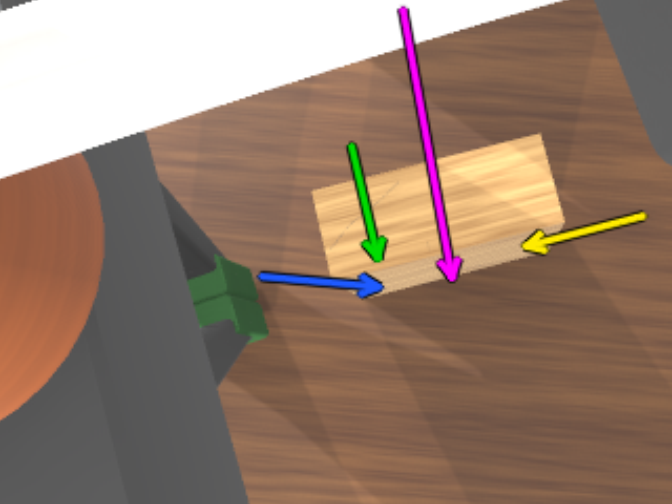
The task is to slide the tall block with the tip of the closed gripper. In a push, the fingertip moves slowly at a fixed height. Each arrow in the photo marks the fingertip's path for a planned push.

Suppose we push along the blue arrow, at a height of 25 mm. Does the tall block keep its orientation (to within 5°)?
No
